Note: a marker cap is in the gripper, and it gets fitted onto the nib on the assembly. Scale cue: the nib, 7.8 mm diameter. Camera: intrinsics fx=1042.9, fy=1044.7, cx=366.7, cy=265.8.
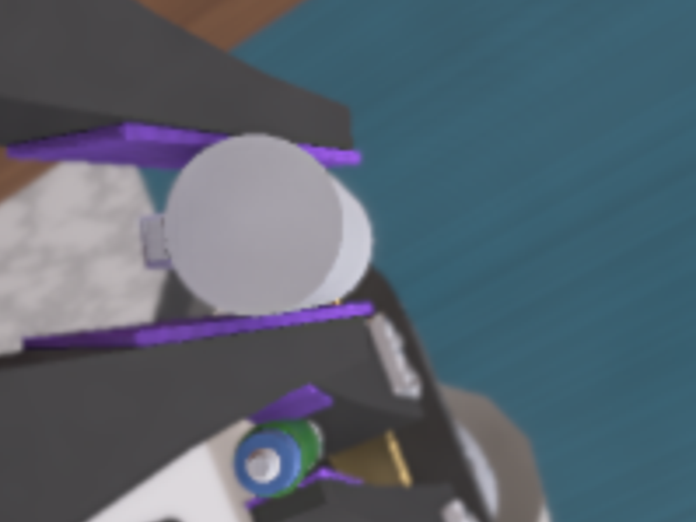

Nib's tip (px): (258,468)
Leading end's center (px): (307,242)
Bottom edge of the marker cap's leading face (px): (307,307)
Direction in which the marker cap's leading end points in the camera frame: [0.07, 0.02, 1.00]
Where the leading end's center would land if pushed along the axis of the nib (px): (311,256)
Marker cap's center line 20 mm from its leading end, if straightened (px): (296,205)
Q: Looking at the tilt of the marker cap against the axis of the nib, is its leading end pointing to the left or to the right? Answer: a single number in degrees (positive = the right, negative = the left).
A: 5
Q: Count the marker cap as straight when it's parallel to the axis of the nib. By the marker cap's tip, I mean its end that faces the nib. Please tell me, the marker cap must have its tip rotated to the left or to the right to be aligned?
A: To the left.
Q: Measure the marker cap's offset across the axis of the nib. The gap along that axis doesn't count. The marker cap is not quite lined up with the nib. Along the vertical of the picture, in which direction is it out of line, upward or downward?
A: Upward
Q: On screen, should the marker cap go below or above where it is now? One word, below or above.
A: below
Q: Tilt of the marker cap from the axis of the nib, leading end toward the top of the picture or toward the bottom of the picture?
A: Up
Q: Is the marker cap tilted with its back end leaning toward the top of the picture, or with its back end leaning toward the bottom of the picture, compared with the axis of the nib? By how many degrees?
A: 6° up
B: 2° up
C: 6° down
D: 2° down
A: C
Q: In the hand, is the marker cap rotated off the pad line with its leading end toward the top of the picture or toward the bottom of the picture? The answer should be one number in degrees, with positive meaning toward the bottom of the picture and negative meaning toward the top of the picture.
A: 1
